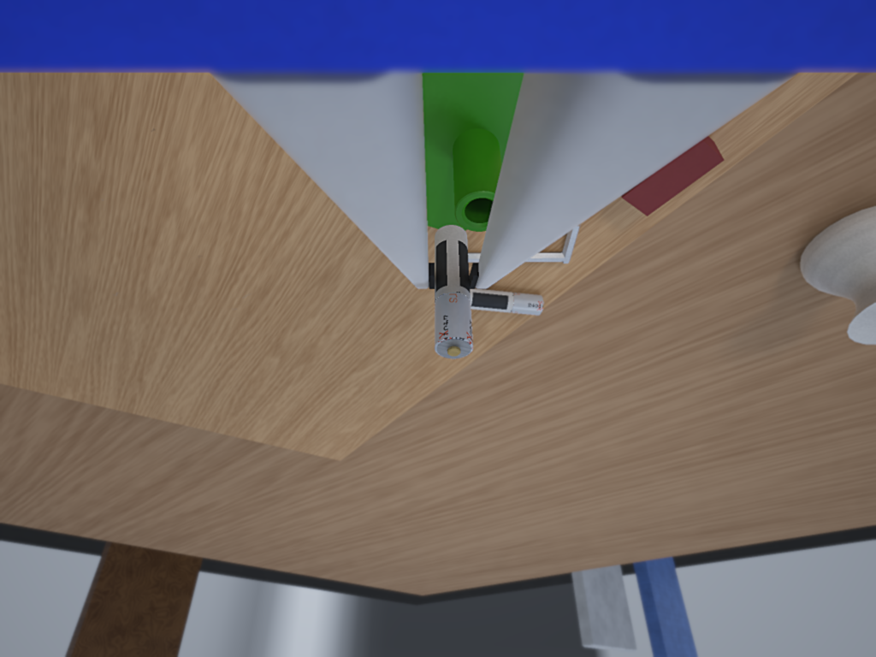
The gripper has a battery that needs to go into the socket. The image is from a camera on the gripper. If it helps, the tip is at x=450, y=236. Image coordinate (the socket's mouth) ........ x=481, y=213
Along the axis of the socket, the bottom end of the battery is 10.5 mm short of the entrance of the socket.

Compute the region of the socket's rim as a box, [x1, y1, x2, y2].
[464, 200, 497, 225]
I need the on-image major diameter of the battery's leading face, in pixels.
31 px
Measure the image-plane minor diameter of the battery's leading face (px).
23 px
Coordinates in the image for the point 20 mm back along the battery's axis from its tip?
x=452, y=282
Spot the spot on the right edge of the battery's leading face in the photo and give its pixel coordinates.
x=466, y=235
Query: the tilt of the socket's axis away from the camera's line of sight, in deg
41 degrees
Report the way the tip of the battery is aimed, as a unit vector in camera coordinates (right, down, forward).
[0.00, -0.81, 0.59]
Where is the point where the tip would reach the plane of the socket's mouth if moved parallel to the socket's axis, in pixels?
x=450, y=214
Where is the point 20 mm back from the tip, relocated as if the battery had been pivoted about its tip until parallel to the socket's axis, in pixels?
x=452, y=283
